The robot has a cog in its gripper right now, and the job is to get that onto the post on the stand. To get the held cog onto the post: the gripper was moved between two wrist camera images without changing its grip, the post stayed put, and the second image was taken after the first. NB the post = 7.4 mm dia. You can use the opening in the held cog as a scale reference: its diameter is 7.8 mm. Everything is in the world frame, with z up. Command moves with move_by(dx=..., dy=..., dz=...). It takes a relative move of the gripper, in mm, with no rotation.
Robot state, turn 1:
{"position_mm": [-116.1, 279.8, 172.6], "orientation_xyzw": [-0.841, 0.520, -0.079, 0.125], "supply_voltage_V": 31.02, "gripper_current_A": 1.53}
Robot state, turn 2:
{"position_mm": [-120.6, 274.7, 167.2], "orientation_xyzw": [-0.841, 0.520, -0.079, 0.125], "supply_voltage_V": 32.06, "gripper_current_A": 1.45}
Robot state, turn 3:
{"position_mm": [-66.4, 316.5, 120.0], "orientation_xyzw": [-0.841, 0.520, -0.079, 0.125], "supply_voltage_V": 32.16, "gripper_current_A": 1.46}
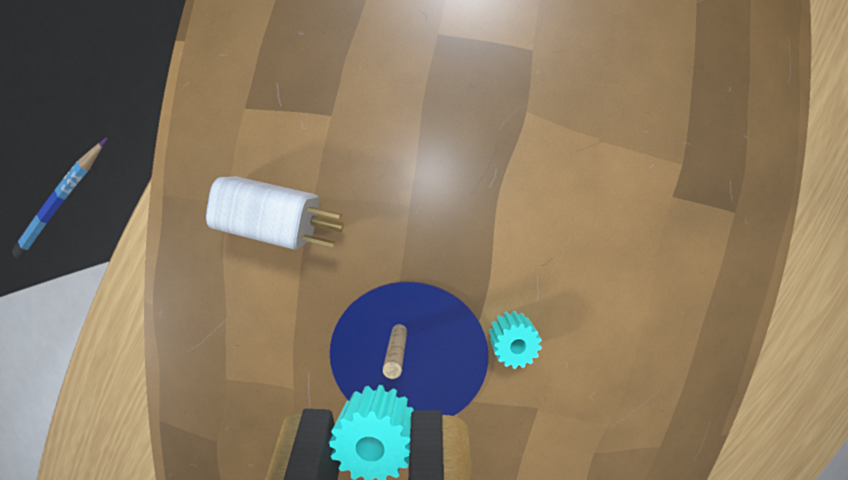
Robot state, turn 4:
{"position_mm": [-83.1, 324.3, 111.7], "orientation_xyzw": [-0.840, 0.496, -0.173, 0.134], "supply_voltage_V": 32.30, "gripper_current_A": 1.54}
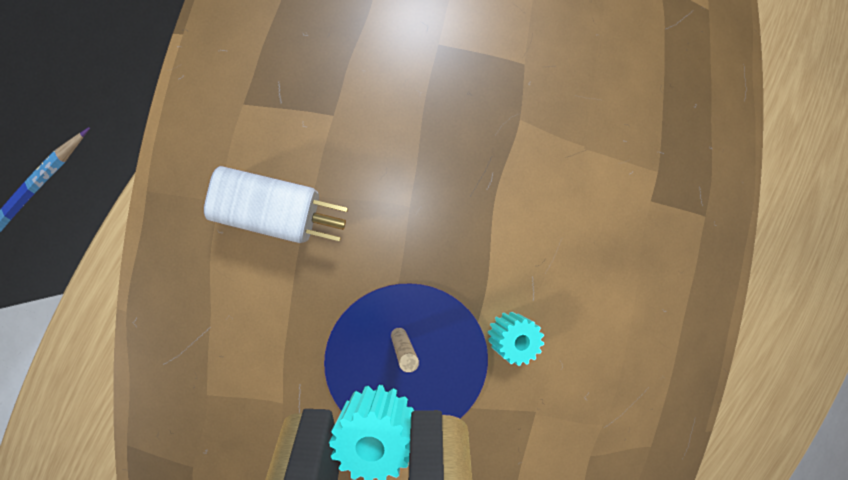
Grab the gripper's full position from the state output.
[-83.1, 324.3, 111.7]
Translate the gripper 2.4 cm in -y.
move_by(dx=0.0, dy=-24.0, dz=0.0)
